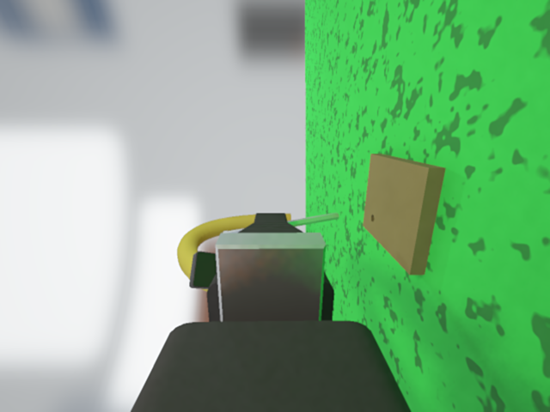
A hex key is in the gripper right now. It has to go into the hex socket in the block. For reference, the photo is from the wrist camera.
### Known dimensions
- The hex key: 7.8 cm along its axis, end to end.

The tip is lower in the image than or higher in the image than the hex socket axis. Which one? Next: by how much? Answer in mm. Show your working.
Tip at (338,215), hex socket at (372,218)
Gap along the axis ≈ 23.8 mm
Pushed straight in, it lands at (373,215)
Its miss has a component of 2.7 px up in the image
Scale that way ≈ 1.47 px/mm
Offset = 2.7 / 1.47 = 1.8 mm
Answer: Higher, 1.8 mm

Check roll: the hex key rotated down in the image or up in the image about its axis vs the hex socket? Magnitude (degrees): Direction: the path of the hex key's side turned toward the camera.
Unclear from this view: somewhere between 25 degrees up and 40 degrees down. I'd look again from closer, or from another side.

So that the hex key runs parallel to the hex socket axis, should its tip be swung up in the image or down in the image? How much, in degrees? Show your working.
Tip at (338,215)
30 mm back along its center line: (294,223)
If it were straight, that would be at (293,215)
The difference has a component of 7.4 px down in the image
At about 1.5 px/mm, that's 7.4 / 1.5 = 4.9 mm
Its back end leans asin(4.9 / 30) = 9° that way, so its tip points up in the image
Answer: Down, 9 degrees

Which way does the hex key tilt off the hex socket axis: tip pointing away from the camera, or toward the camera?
Away
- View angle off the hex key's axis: 70 degrees
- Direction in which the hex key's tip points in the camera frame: [0.98, -0.16, 0.11]
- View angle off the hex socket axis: 68 degrees
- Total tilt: 11 degrees
